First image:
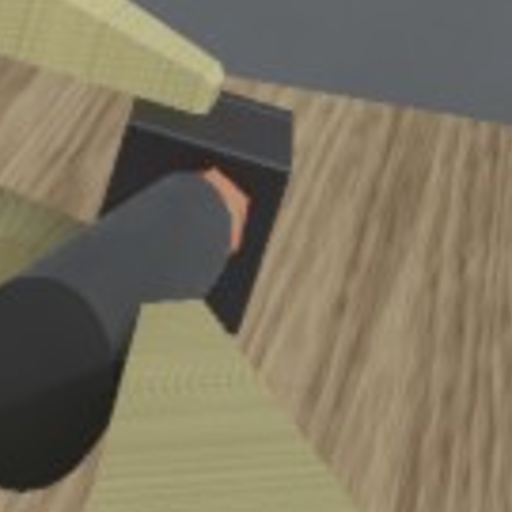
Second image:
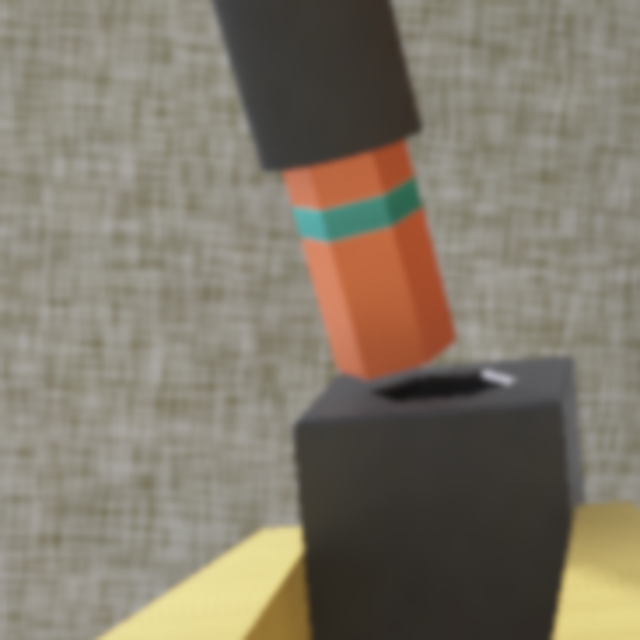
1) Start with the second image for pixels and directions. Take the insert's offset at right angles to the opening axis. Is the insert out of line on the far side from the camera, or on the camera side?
On the far side from the camera, 2.3 mm.

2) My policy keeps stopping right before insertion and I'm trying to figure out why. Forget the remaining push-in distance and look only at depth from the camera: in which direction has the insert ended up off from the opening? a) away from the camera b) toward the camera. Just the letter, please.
a

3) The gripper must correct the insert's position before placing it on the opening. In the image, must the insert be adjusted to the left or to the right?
To the right

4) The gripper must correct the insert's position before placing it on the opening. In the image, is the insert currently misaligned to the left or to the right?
To the left

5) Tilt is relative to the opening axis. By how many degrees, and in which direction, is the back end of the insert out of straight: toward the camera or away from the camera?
7°, toward the camera

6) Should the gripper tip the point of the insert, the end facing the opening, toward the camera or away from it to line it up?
Toward the camera

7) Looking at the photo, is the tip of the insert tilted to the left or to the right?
To the right.

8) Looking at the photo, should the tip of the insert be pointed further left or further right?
It should be pointed further left.

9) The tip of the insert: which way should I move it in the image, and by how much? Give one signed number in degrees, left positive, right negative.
10°
